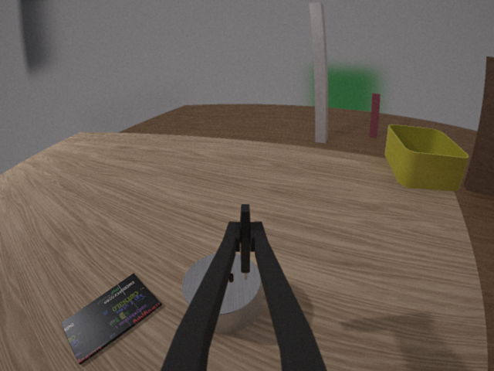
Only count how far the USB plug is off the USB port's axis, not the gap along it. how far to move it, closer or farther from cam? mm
farther, 17.2 mm

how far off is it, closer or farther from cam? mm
closer, 17.2 mm

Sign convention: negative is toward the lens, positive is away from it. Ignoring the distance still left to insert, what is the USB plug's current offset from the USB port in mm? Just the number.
-17.2

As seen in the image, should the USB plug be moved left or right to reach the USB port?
Left

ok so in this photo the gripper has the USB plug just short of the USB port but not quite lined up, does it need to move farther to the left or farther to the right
farther to the left

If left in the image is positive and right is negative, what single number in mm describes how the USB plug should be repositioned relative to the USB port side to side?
+9.9 mm

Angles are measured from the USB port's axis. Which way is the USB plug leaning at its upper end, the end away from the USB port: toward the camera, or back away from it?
Back away from it

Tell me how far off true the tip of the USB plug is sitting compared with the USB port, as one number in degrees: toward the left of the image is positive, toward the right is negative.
7°

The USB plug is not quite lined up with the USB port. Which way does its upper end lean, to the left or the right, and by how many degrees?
To the right, 7°
